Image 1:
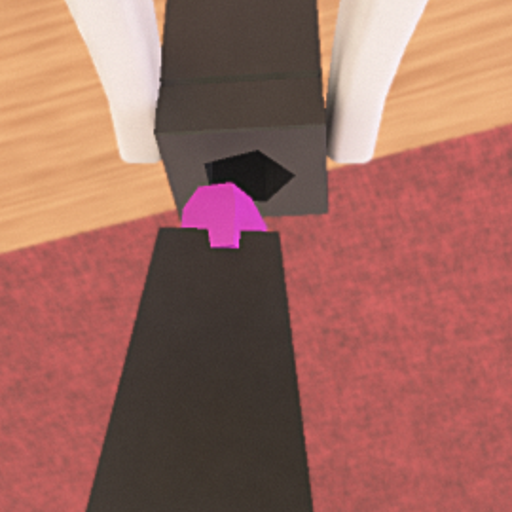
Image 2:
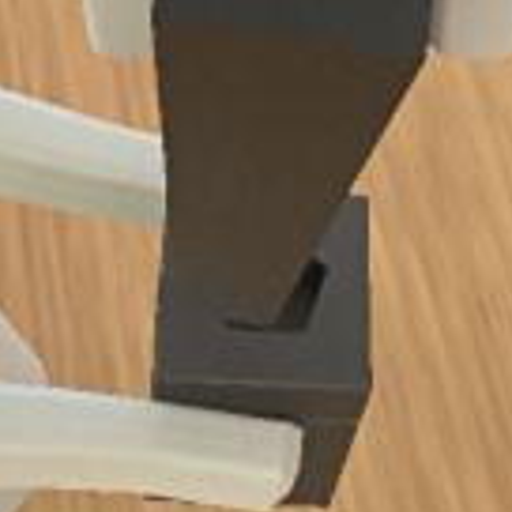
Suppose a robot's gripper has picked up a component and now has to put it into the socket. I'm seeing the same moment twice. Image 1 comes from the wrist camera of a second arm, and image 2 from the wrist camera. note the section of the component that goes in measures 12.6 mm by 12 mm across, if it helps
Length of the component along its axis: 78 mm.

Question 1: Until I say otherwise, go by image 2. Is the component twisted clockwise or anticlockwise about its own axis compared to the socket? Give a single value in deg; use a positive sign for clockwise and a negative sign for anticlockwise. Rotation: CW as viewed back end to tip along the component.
7

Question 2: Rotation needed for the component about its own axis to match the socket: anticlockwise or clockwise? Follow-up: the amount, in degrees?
anticlockwise, 7°

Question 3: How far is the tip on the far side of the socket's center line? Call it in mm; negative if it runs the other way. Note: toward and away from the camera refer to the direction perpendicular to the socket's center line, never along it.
-3.9

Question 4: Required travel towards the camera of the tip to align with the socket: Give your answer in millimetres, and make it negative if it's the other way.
-3.9

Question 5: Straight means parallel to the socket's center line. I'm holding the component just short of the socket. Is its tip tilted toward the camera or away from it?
Away from the camera.

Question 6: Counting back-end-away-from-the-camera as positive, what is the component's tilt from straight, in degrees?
-2 degrees

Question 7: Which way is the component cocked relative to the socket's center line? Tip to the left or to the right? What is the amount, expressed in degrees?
left, 1°

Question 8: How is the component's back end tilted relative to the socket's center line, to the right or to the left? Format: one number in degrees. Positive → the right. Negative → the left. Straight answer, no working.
1

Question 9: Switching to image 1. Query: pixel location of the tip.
[222, 197]

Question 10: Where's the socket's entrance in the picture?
[247, 177]

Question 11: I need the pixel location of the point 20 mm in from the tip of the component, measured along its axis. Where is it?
[214, 323]

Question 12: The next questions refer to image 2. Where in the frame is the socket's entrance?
[267, 282]

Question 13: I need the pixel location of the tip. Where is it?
[229, 280]

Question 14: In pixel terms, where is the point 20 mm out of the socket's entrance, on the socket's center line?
[284, 202]

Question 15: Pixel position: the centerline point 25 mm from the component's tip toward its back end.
[249, 179]

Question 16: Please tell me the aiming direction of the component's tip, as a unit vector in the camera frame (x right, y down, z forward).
[-0.12, 0.55, 0.83]

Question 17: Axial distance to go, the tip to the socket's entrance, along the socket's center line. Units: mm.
6.7 mm

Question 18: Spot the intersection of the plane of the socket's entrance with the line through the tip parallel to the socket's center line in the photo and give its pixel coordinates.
[224, 305]

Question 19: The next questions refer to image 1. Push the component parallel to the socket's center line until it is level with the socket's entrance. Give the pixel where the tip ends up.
[223, 160]
